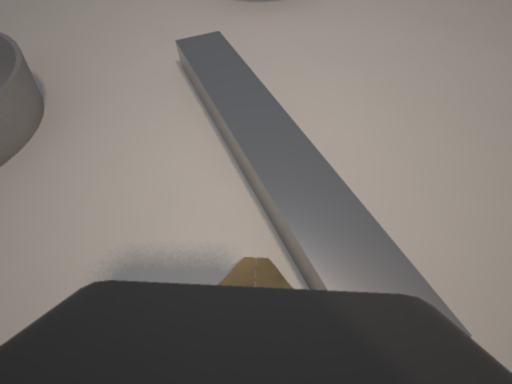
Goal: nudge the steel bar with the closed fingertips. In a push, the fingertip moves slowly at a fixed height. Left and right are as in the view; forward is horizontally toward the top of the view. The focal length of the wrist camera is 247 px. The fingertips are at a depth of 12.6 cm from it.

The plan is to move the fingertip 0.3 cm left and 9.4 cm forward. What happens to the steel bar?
It slides along with almost no turn.
